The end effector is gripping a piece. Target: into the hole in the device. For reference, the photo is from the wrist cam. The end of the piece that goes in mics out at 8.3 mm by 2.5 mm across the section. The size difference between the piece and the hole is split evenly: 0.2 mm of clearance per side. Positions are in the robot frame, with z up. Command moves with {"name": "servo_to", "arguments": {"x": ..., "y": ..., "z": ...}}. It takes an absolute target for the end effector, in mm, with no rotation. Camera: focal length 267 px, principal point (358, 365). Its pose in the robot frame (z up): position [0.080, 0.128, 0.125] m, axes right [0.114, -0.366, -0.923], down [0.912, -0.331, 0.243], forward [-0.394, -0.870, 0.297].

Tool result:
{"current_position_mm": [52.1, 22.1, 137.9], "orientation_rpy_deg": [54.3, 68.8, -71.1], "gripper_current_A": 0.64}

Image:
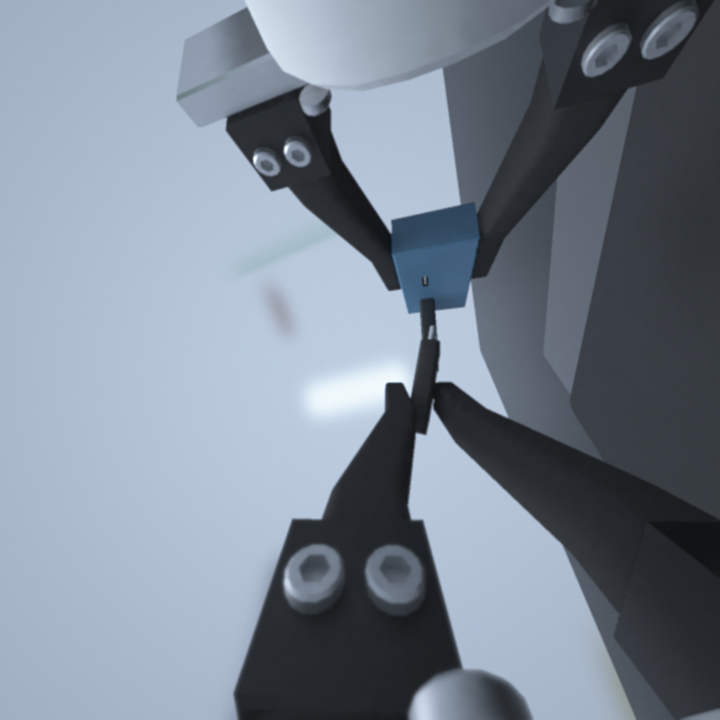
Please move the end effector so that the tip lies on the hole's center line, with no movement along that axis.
{"name": "servo_to", "arguments": {"x": 51.3, "y": 18.7, "z": 140.3}}
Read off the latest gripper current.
0.64 A
